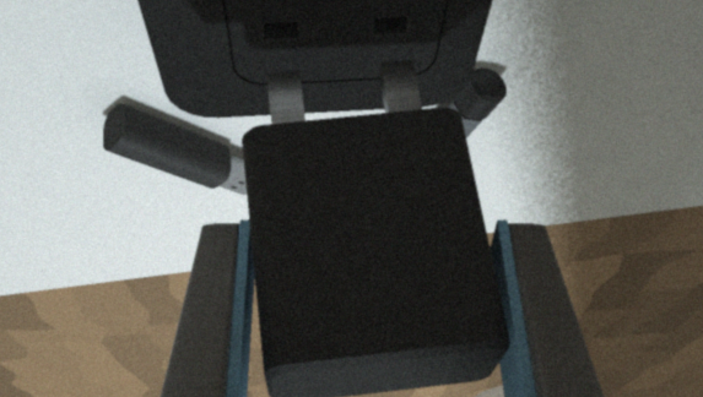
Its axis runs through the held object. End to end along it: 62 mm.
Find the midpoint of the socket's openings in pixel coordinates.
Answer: [336, 29]

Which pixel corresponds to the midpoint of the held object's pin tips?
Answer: [339, 71]

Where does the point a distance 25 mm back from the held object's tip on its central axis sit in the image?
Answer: [356, 183]

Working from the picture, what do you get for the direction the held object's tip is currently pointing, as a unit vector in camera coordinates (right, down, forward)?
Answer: [-0.12, -0.92, 0.38]

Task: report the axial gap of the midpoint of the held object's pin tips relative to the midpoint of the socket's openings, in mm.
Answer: 10

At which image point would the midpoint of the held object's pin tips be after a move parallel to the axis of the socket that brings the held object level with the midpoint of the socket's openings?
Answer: [335, 30]

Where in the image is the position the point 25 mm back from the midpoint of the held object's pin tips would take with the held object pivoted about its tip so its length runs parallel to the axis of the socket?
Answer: [348, 184]

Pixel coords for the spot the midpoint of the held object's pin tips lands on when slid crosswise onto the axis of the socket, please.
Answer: [339, 70]

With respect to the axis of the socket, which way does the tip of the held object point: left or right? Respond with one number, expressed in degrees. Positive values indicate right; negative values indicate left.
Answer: -3

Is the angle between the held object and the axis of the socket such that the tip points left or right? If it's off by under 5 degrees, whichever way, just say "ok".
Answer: ok

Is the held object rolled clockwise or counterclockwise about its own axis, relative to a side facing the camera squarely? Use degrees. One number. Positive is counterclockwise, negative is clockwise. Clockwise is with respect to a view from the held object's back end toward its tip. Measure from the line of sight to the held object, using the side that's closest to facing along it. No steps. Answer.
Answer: -7
